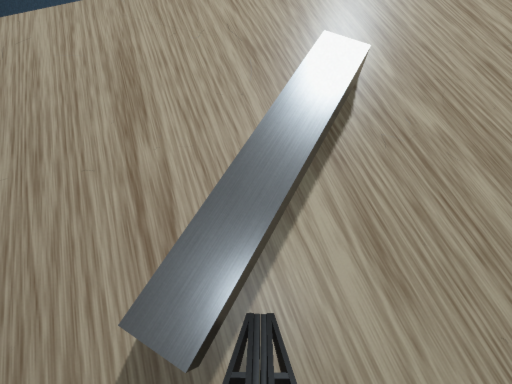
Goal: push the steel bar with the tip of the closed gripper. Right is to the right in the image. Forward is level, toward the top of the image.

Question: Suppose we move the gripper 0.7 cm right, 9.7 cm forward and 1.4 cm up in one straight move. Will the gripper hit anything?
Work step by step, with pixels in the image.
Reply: Path of the gripper's tip: (260, 319) to (272, 110)
Height above the table: 0.7 cm to 2.1 cm
After 1.8 cm, a finger hits the steel bar at (250, 266).
Answer: Yes
